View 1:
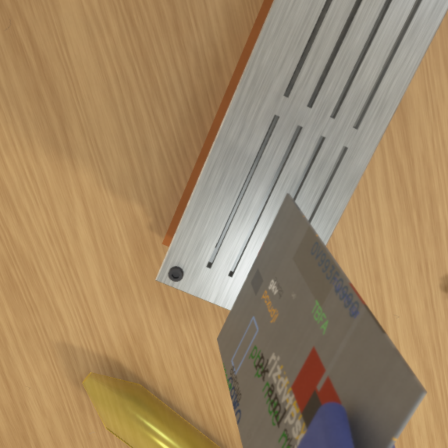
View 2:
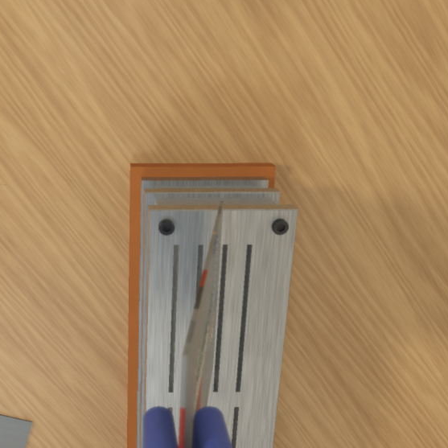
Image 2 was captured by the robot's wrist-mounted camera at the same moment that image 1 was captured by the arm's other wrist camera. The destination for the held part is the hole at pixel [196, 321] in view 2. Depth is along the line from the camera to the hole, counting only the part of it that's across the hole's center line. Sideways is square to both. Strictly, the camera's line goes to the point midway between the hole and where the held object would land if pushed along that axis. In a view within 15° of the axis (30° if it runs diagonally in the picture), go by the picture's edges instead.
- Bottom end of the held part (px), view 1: (251, 269)
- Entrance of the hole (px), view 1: (285, 214)
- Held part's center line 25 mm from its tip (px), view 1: (269, 314)
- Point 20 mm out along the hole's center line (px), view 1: (287, 235)
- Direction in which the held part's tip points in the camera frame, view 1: [-0.22, -0.41, 0.89]
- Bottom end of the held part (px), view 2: (216, 285)
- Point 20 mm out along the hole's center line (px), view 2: (207, 355)
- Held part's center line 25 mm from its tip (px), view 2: (209, 324)
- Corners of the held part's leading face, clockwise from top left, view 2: (220, 205), (223, 205), (213, 359), (210, 359)
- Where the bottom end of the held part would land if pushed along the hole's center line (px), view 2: (211, 272)
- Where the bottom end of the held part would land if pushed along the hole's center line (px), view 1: (252, 257)
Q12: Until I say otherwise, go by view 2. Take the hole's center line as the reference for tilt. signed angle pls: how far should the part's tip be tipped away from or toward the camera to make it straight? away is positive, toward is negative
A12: -6°
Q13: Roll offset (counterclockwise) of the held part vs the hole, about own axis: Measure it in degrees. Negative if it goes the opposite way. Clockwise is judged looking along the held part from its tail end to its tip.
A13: 0
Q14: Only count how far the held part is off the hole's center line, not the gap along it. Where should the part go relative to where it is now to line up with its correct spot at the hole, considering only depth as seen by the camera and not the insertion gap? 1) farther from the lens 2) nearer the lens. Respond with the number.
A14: 1
